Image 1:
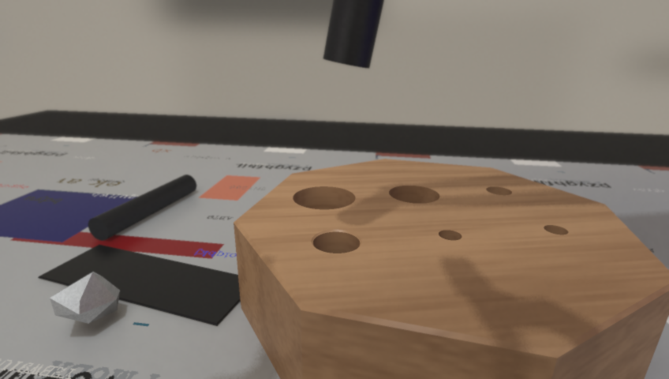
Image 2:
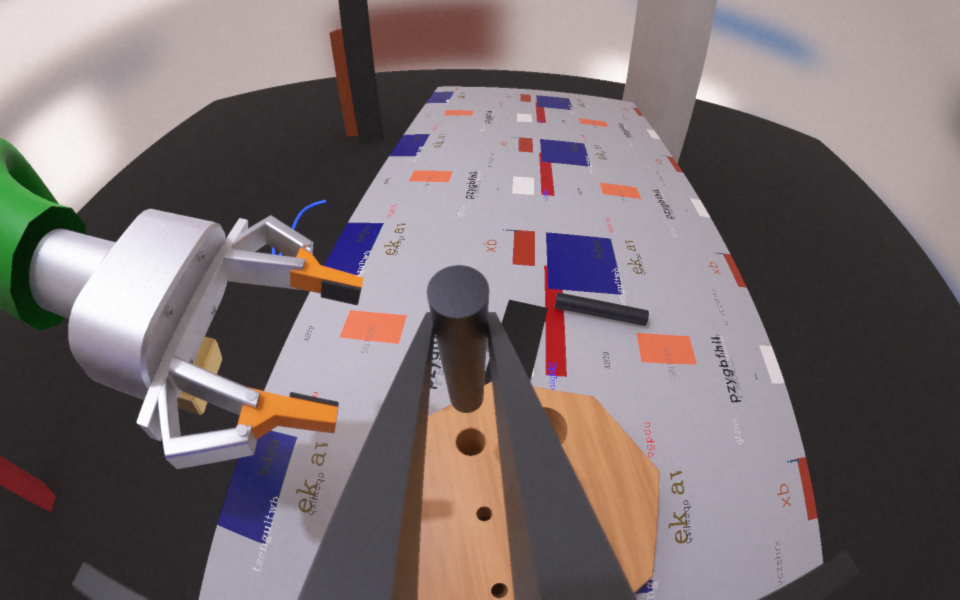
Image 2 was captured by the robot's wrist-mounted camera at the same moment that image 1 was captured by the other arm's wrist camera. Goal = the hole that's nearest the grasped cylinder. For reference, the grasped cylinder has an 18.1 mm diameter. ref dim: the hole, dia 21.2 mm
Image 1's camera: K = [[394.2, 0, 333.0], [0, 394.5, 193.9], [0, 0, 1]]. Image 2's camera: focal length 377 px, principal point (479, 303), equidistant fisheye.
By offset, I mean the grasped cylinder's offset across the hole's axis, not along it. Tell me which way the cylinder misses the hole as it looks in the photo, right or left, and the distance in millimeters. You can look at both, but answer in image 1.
Right, 3 millimeters

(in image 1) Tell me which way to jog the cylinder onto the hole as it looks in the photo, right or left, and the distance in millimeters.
Left, 3 millimeters

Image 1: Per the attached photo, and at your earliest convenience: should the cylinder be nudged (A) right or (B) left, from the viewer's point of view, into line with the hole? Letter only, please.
B

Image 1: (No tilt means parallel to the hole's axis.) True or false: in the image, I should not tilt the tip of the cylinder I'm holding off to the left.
True
